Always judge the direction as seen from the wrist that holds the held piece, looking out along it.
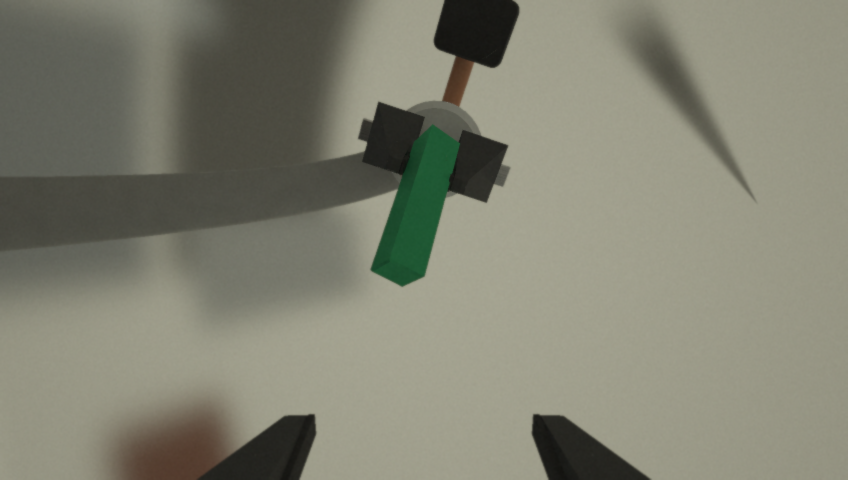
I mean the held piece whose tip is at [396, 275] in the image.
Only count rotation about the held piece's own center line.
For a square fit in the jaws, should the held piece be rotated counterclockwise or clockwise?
Clockwise
